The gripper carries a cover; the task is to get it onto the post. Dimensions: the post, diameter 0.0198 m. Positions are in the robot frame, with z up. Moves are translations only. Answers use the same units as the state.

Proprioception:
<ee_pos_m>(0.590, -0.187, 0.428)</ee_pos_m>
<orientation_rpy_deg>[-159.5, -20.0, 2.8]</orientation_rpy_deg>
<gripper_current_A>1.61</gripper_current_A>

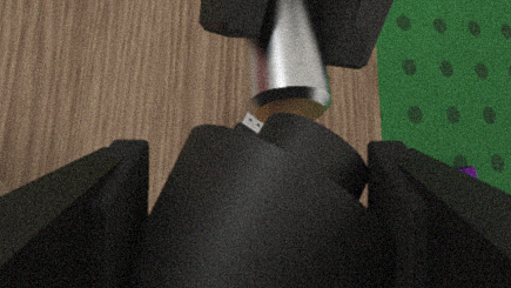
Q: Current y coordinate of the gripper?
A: -0.187
